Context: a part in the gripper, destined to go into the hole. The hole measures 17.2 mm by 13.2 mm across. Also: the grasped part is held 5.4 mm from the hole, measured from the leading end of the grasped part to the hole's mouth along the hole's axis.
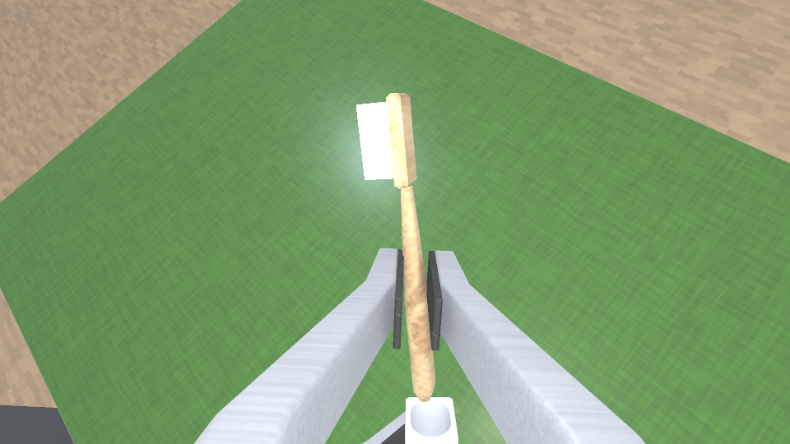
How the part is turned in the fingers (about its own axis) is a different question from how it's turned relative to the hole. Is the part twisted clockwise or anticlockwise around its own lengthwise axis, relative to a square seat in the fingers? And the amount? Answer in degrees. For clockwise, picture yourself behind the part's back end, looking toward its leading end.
clockwise, 14°
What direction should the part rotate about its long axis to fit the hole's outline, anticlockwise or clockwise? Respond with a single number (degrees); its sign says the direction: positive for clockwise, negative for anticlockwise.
-13
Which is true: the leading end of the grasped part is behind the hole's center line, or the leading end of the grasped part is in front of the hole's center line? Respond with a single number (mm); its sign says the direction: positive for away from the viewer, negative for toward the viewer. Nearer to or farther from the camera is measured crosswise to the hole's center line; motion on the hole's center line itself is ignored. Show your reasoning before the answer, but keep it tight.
Leading end at (425, 395), hole at (430, 417)
Gap along the axis ≈ 5.4 mm
Pushed straight in, it lands at (425, 409)
Its miss has a component of 7.9 px away from the viewer
Scale that way ≈ 2.1 px/mm
Offset = 7.9 / 2.1 = 3.8 mm
Answer: +3.8
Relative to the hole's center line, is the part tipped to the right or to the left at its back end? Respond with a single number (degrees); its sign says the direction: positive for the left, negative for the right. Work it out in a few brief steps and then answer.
Leading end at (425, 395)
50 mm back along its center line: (412, 255)
If it were straight, that would be at (424, 255)
The difference has a component of 11.8 px to the left
At about 3.29 px/mm, that's 11.8 / 3.29 = 3.6 mm
Its back end leans asin(3.6 / 50) = 4° that way, so its leading end points to the right
Answer: +4
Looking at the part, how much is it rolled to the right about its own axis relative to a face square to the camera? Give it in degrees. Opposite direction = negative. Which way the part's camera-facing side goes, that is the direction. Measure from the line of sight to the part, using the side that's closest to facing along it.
-15
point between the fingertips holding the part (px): (415, 270)
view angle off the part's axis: 53°
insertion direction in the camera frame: [0.02, 0.96, 0.27]
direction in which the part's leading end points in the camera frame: [0.10, 0.96, 0.26]
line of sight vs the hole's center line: 50°
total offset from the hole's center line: 4.1 mm
